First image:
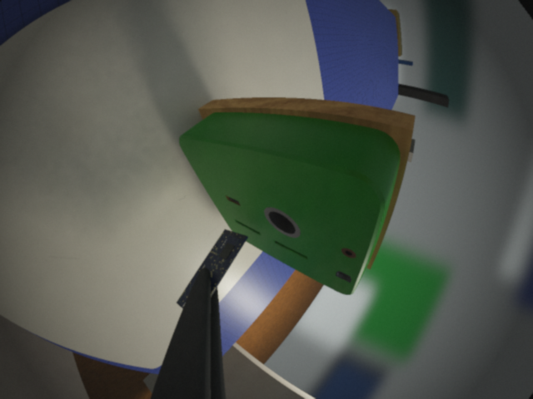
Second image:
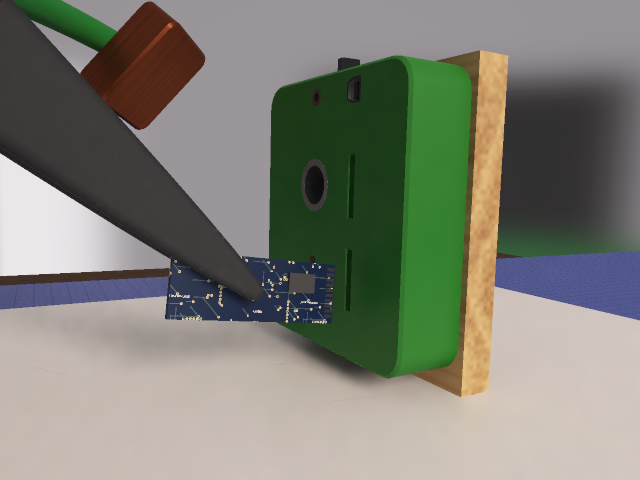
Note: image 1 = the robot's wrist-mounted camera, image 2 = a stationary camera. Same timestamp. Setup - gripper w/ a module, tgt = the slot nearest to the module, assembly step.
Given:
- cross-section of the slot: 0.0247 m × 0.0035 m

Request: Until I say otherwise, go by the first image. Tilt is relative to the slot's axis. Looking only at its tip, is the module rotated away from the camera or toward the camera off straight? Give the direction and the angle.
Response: Away from the camera, 3°
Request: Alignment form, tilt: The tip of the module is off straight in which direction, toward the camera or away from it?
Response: The tip is off straight by 3° away from the camera.
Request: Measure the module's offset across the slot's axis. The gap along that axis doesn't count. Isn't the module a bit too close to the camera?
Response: No
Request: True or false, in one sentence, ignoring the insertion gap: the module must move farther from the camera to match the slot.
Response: False, it must not move farther from the camera.
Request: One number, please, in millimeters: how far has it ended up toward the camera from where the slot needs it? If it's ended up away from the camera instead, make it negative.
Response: -3.7 mm
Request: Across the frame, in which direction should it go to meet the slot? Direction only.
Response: right
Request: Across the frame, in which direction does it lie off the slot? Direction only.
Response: left
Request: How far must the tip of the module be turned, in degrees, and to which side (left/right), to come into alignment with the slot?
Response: 8 degrees, right
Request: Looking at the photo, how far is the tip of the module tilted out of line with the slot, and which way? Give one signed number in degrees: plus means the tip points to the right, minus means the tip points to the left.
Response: -8°
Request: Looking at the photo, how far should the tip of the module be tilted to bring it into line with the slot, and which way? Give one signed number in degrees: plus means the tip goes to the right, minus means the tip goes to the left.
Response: 8°
